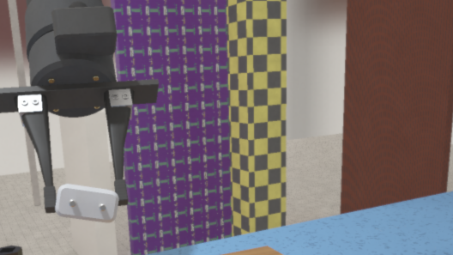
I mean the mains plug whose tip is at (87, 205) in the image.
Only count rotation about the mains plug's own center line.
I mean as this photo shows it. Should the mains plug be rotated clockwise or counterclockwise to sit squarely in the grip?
Counterclockwise
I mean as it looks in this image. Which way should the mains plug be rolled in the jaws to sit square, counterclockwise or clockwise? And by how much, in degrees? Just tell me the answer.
14° counterclockwise
